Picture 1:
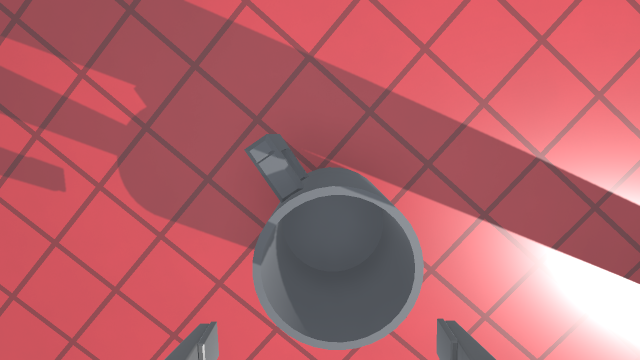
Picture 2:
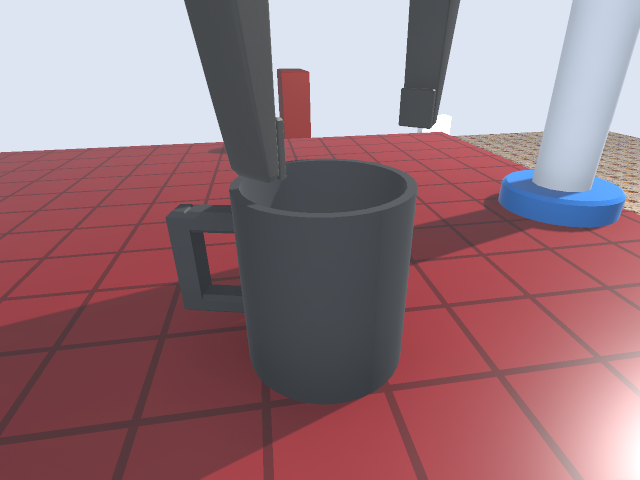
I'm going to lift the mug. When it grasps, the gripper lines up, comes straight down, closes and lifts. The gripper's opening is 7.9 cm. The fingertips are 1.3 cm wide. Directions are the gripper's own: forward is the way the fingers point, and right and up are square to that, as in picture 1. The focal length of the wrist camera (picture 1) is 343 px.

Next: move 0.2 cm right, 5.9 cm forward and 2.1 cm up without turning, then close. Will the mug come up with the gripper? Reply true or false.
true

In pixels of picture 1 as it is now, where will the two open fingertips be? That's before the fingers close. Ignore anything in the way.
(253, 234) and (404, 232)

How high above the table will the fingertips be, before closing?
3.6 cm
